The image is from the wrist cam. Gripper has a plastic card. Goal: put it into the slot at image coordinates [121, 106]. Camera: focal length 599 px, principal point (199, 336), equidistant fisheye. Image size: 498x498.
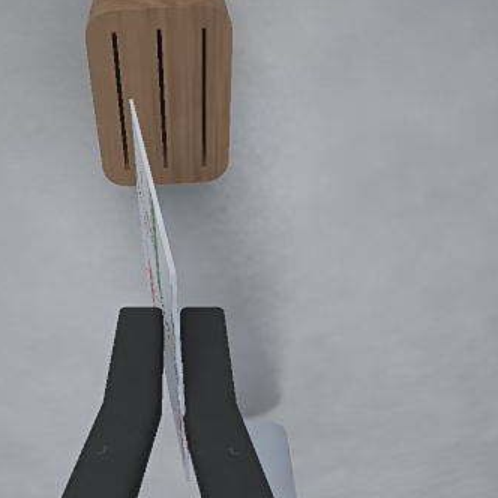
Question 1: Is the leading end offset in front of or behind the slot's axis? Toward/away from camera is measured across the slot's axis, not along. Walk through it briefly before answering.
Leading end at (138, 185), slot at (121, 106)
Gap along the axis ≈ 34.4 mm
Pushed straight in, it lands at (139, 123)
Its miss has a component of 16.5 px away from the viewer
Scale that way ≈ 2.49 px/mm
Offset = 16.5 / 2.49 = 6.6 mm
=> behind
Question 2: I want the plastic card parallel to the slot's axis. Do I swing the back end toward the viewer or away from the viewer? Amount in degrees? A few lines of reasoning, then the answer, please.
If it were straight, the plastic card would be seen about 39° from end-on
It's seen about 26° from end-on
Its back end leans 39 - 26 = 13° toward the viewer, so its leading end points away from the viewer
=> 13 degrees away
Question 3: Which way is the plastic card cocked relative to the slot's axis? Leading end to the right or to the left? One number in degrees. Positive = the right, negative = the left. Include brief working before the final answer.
Leading end at (138, 185)
50 mm back along its center line: (157, 281)
If it were straight, that would be at (138, 317)
The difference has a component of 17.9 px to the right
At about 4.3 px/mm, that's 17.9 / 4.3 = 4.2 mm
Its back end leans asin(4.2 / 50) = 5° that way, so its leading end points to the left
=> -5
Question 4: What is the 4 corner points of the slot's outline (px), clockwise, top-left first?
(111, 35), (116, 34), (129, 168), (125, 168)
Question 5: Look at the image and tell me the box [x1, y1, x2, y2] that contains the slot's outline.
[111, 34, 129, 168]
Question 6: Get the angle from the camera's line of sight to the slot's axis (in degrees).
31
